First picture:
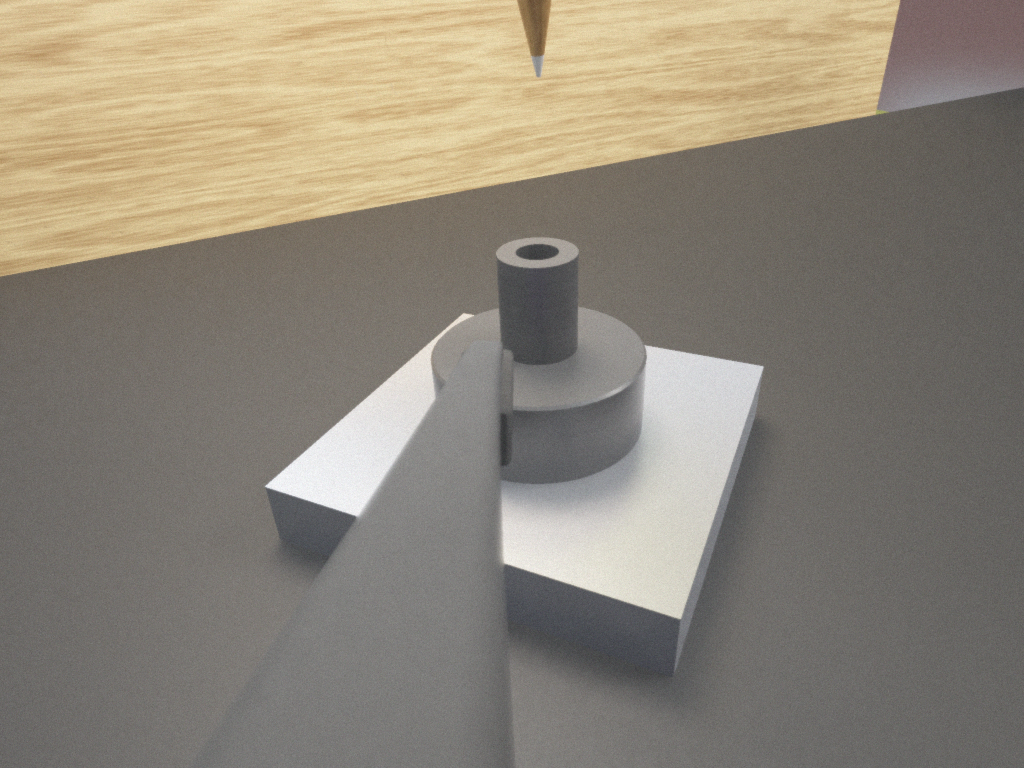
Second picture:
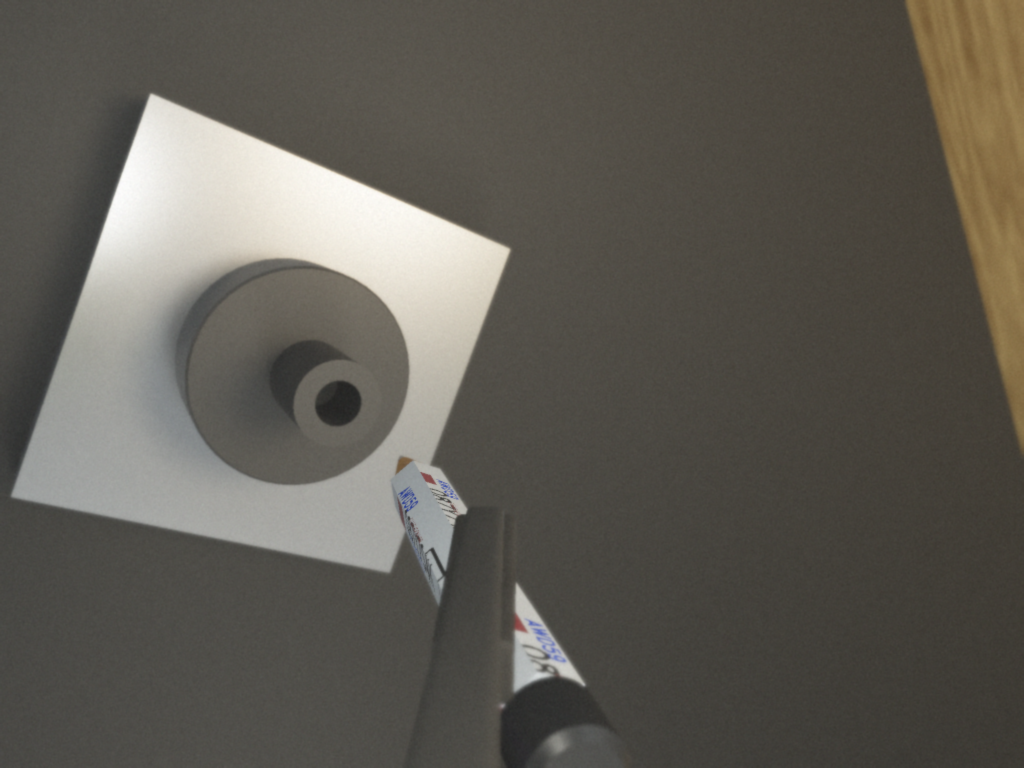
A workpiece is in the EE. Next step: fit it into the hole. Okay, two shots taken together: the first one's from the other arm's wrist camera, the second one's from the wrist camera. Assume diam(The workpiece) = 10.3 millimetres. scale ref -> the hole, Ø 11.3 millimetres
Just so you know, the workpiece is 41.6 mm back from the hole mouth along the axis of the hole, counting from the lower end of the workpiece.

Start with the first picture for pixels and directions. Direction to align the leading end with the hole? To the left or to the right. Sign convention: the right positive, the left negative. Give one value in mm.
-1.2
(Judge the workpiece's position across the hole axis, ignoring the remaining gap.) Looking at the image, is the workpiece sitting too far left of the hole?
No
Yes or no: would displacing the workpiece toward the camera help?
Yes
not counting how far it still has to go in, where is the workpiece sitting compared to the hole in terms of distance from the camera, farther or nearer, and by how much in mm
farther, 1.1 mm
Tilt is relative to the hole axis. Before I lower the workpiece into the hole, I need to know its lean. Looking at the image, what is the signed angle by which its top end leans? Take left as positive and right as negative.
2°
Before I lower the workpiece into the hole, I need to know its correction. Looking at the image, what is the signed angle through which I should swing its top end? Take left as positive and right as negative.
-2°
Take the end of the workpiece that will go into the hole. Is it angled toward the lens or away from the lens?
Away from the lens
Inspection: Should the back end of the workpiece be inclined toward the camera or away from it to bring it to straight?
The back end should be inclined 11° away from the camera.
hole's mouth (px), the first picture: x=537, y=251
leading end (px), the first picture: x=538, y=76
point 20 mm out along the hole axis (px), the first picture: x=535, y=173
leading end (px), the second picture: x=401, y=457
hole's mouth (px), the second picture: x=338, y=403
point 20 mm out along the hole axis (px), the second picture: x=363, y=425
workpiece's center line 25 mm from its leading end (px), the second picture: x=423, y=497
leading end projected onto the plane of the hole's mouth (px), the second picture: x=343, y=407
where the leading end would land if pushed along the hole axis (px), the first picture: x=541, y=250
